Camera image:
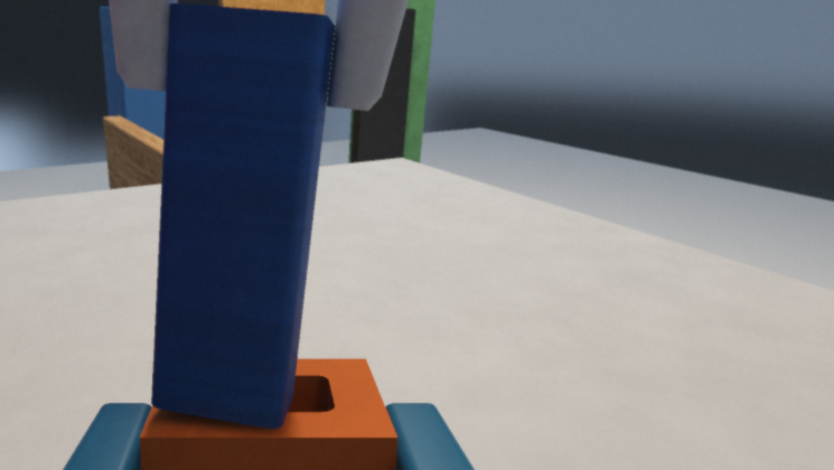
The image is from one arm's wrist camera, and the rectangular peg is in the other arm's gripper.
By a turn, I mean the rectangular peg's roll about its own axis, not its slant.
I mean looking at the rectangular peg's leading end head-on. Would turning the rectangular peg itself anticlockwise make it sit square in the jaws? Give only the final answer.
no
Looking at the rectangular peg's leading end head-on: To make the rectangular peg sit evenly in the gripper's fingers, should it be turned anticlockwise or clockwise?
clockwise
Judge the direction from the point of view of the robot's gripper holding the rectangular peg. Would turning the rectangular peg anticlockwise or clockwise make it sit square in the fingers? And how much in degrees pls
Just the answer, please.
anticlockwise, 11°
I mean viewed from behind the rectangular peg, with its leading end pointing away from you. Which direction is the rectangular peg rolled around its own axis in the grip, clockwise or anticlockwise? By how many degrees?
clockwise, 11°
